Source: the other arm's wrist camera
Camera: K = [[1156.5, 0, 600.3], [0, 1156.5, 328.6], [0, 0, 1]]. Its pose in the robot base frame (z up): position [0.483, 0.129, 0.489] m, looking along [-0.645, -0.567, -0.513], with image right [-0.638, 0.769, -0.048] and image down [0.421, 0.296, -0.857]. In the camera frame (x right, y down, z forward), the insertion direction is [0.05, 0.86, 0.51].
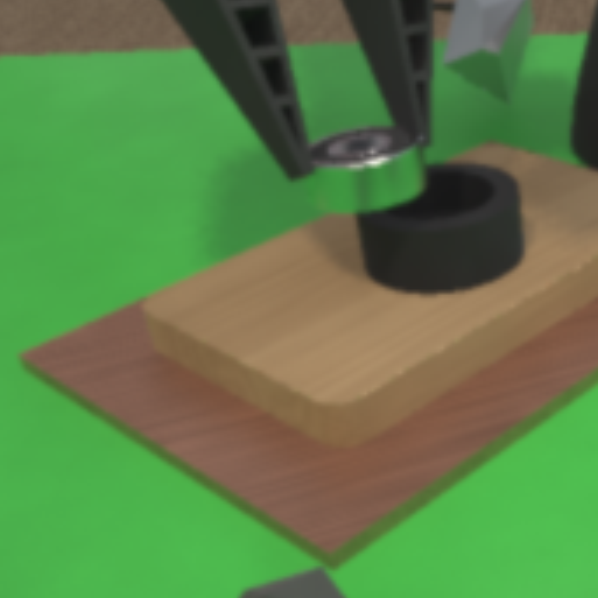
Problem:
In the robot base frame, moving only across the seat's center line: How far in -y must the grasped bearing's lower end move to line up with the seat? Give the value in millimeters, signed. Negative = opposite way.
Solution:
-1

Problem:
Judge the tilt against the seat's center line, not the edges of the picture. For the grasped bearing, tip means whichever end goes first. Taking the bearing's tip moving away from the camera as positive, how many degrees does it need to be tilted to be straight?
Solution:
3.3°

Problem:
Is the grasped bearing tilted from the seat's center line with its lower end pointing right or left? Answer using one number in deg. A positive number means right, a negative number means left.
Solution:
2.8

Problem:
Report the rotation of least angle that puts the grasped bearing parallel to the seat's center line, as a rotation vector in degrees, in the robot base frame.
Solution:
[-4, 0, 0]

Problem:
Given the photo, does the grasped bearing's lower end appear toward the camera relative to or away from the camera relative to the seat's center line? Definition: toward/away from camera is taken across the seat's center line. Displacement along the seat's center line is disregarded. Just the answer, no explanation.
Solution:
toward

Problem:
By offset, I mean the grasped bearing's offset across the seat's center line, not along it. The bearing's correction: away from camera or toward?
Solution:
Away from the camera.

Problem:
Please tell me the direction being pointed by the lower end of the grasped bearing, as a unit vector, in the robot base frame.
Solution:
[0.00, 0.08, -1.00]

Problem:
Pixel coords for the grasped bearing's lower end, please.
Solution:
[369, 189]

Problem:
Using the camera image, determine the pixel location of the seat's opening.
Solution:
[437, 194]

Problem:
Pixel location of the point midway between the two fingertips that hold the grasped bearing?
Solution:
[362, 163]

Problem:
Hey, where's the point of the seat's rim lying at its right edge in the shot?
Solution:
[494, 187]

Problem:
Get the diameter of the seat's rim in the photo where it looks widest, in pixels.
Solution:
117

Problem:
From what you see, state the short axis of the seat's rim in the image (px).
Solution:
47

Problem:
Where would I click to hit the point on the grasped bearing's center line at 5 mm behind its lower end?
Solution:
[364, 166]

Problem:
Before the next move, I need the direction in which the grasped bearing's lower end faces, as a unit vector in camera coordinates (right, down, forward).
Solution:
[0.11, 0.88, 0.47]

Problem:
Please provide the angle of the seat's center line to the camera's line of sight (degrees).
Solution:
66.5

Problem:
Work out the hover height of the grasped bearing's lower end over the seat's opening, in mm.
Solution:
7

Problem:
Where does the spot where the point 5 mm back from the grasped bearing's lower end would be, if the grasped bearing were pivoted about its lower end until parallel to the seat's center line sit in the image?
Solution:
[366, 166]

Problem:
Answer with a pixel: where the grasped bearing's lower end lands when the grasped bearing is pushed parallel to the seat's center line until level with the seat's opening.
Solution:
[375, 221]

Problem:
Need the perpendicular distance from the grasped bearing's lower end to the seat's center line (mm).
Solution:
17
